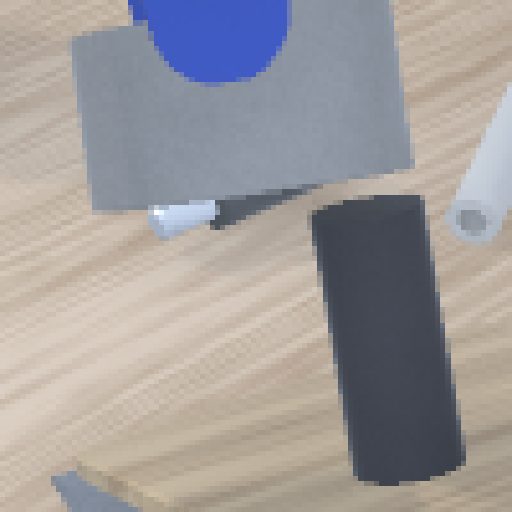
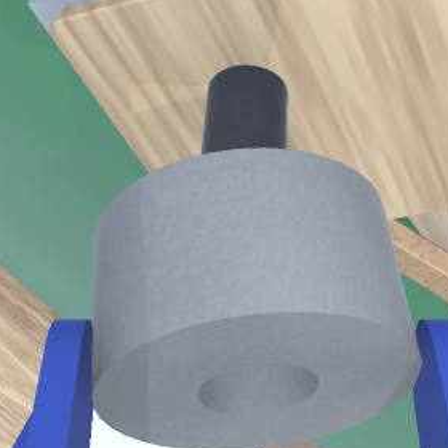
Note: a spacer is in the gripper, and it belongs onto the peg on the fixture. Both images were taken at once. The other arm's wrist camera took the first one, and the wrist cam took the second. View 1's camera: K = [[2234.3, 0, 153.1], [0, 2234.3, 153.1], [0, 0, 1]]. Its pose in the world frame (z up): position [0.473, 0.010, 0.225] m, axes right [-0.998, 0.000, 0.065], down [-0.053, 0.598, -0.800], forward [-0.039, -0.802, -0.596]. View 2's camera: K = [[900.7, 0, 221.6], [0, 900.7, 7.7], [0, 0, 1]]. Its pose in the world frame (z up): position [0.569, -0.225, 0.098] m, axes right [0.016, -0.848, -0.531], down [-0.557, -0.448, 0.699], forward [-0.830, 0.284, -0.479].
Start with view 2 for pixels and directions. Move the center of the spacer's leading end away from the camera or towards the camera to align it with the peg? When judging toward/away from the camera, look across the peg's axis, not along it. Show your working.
View 2: leading end at (239, 233), peg at (237, 257)
View 1: leading end at (253, 190), peg at (366, 207)
Let g be the gap along the axis, d the offset away from view 2's camera, and s the offset to the right in view 2
s ≈ 0.1 mm
In view 2 it looks -3.2 mm out along the axis: 0.85 g + 0.53 d = -3.2
In view 1 it looks -13.2 mm across the axis (right is positive): 0.99 d - 0.1 s = -13.2
Solving: g = 4.5 mm, d = -13.3 mm
So: away

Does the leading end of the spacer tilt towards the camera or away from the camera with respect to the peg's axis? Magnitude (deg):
2 degrees towards

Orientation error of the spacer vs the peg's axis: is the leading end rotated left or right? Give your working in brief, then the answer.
Leading end at (239, 233)
20 mm back along its center line: (257, 378)
If it were straight, that would be at (231, 375)
The difference has a component of 26.0 px right
At about 8.27 px/mm, that's 26.0 / 8.27 = 3.1 mm
Its tail end leans asin(3.1 / 20) = 9° that way, so its leading end points left
So: left

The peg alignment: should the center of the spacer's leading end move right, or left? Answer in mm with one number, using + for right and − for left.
-0.1

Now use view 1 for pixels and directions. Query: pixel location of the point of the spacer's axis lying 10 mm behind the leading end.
(241, 110)

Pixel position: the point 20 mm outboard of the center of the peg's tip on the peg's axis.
(339, 48)

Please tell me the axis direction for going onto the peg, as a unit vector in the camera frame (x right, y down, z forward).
[0.18, 0.97, 0.16]

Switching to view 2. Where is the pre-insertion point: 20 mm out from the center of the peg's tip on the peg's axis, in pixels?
(229, 387)

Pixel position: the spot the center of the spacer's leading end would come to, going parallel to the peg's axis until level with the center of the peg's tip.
(241, 205)

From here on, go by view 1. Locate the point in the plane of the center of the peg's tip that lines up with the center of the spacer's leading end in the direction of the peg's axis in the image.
(259, 227)
